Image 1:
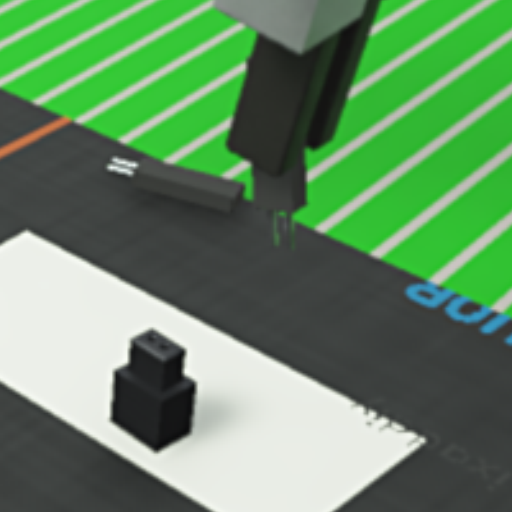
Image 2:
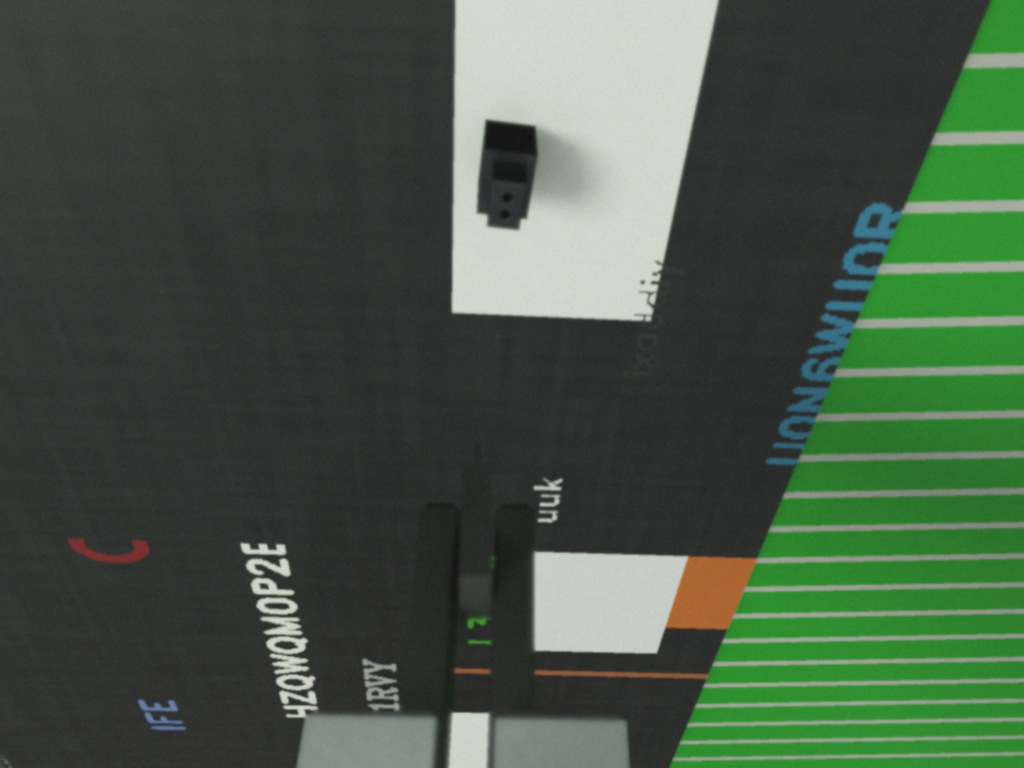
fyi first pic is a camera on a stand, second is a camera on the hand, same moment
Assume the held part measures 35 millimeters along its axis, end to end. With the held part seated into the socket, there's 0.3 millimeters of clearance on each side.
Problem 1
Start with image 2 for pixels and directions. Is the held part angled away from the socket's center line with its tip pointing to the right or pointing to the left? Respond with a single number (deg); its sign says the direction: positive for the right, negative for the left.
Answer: -1.3
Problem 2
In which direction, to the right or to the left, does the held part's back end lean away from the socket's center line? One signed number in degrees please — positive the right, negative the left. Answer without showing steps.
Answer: +1.3
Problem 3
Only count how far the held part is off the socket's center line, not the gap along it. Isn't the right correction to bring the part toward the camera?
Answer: Yes
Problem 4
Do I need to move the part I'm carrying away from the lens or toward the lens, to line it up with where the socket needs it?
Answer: I need to move it toward the lens.
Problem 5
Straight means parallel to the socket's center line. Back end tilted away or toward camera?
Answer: toward
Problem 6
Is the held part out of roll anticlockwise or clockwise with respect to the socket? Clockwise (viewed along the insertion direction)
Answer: Anticlockwise
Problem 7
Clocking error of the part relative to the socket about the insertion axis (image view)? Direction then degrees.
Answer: CCW 7.8 deg
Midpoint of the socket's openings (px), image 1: (158, 342)
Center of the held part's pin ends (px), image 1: (282, 246)
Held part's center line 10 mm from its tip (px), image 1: (279, 194)
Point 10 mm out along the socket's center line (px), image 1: (162, 301)
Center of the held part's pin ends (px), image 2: (476, 453)
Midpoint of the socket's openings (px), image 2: (506, 207)
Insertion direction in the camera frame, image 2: [-0.01, -0.66, 0.75]
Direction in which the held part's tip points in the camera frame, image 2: [-0.04, -0.49, 0.87]
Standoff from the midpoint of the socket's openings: 37.3 mm
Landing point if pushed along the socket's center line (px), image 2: (481, 325)
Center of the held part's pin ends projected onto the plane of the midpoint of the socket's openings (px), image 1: (258, 412)
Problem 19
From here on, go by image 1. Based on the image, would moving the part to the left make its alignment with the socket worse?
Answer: No
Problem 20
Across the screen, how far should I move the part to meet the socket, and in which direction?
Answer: 20.4 mm to the left
